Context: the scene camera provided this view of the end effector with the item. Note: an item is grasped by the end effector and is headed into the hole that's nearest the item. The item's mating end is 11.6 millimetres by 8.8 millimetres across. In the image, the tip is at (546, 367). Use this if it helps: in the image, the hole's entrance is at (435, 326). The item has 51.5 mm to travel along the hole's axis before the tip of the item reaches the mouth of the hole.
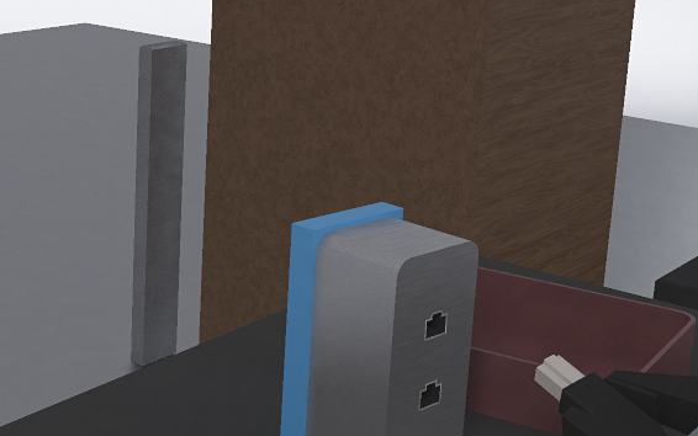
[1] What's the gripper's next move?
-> Tilt the item's rear end 18° up in the image, pivoting on its tip. Roll it 15° clockwise, as seen from its rear end. Shift the item 1.5 mm toward the camera. Then push it straight in.
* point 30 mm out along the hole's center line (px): (497, 349)
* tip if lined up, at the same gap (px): (544, 366)
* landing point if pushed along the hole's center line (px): (437, 327)
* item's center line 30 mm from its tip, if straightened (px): (616, 392)
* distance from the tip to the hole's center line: 1.5 mm
